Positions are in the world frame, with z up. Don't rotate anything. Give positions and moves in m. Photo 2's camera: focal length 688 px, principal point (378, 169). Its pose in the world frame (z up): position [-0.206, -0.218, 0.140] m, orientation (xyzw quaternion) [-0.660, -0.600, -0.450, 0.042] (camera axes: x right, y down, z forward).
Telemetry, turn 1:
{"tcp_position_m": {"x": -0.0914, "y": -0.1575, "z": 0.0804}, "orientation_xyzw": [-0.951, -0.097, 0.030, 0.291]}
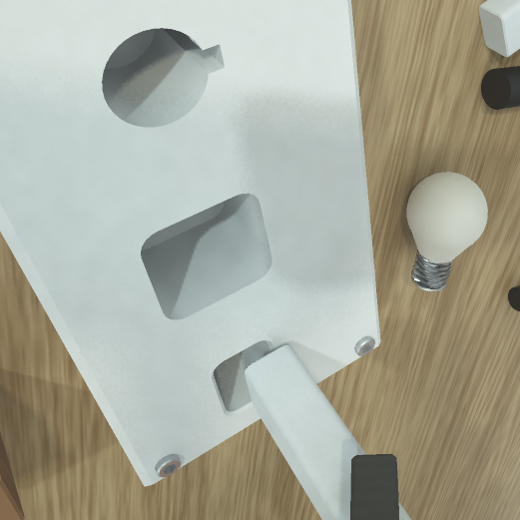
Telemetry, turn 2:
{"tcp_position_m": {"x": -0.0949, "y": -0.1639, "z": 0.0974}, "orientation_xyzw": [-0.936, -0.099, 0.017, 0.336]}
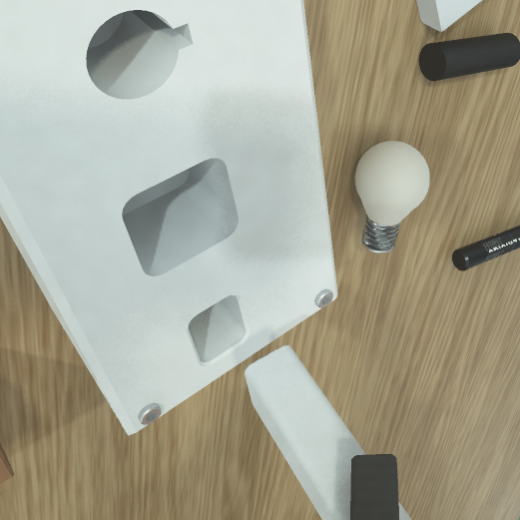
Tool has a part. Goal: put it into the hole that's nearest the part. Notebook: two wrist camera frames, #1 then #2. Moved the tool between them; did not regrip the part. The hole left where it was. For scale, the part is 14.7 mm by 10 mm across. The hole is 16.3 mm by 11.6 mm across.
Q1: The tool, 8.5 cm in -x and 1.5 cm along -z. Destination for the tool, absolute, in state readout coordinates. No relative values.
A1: {"x": -0.1799, "y": -0.1639, "z": 0.0824}

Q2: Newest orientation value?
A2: [-0.936, -0.099, 0.017, 0.336]
